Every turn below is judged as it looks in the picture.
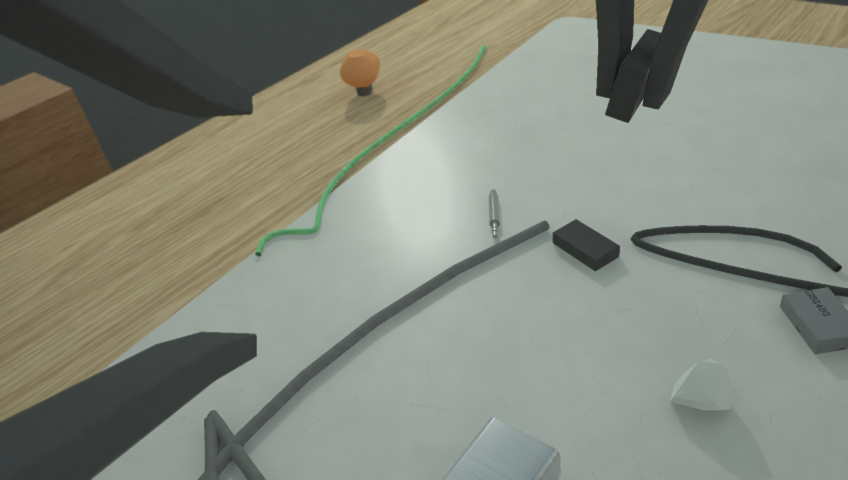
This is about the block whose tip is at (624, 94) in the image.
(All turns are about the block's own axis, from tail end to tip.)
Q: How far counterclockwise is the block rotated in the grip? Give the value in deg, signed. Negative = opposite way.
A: -8
